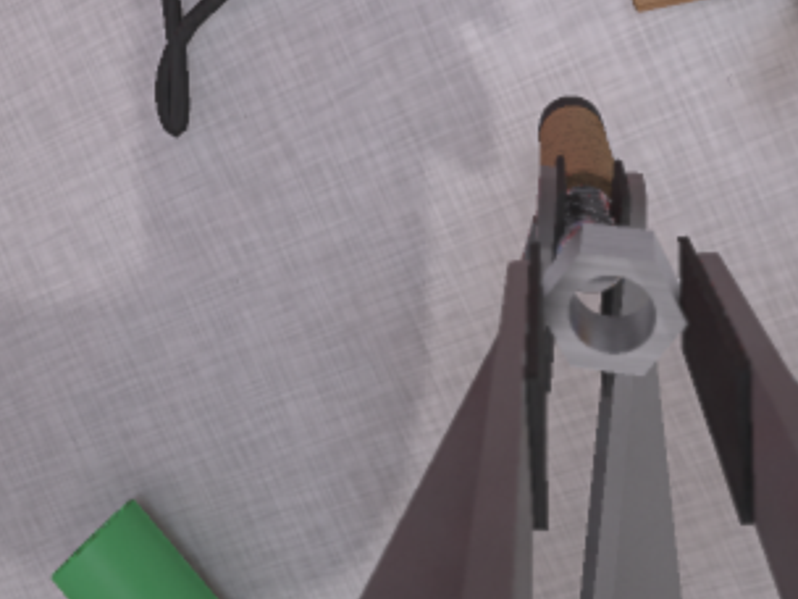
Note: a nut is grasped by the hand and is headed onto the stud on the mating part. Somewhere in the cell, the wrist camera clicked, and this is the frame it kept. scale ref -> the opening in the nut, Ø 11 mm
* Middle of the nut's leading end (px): [612, 280]
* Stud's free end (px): [590, 261]
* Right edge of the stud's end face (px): [624, 256]
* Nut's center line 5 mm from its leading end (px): [612, 300]
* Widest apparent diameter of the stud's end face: 68 px
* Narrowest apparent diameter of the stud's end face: 65 px
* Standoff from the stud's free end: 5 mm
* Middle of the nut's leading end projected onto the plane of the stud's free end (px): [609, 264]
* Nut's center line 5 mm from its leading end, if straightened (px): [616, 296]
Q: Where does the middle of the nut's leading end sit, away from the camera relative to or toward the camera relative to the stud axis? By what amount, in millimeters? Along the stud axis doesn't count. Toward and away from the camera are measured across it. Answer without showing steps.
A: Away, 1 mm
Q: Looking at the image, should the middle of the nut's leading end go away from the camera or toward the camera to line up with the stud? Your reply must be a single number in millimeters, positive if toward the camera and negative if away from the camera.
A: +1
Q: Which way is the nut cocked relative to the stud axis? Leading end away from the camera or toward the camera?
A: Toward
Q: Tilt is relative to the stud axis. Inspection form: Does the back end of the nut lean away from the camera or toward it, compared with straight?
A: The back end leans 5° away from the camera.
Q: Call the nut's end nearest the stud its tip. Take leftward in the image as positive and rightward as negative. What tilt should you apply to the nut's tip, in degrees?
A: 7°
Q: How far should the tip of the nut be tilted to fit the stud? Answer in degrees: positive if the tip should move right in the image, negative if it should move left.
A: -7°
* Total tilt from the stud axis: 8°
